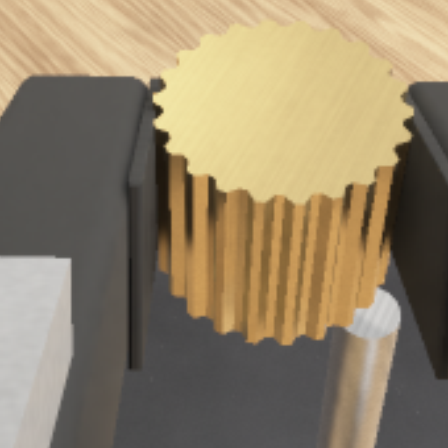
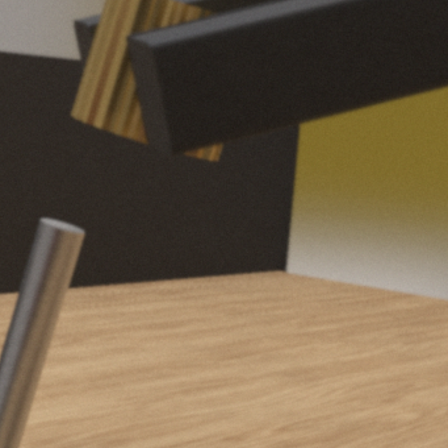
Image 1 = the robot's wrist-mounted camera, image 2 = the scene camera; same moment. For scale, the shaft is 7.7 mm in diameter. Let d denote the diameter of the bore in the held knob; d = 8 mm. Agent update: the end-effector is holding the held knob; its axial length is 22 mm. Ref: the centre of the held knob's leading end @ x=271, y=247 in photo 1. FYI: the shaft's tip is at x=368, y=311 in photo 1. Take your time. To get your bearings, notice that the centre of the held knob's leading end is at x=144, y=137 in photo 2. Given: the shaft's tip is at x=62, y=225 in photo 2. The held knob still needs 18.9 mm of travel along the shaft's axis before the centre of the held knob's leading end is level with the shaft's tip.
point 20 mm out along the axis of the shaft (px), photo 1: x=387, y=203
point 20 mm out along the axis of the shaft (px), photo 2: x=97, y=111
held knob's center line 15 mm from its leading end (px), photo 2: x=172, y=46
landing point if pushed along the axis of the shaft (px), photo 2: x=110, y=250
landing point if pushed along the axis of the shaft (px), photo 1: x=264, y=348

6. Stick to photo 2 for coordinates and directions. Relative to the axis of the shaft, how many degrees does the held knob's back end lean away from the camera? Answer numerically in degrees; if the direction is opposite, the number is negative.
0

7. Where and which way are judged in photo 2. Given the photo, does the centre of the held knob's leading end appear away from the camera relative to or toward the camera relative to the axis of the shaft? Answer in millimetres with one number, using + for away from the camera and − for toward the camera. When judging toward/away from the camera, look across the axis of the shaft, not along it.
-11

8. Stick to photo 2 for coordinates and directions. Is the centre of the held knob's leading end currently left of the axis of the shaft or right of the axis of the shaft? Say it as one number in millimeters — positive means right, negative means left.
9

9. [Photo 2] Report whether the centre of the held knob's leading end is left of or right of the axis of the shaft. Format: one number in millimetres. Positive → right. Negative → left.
9
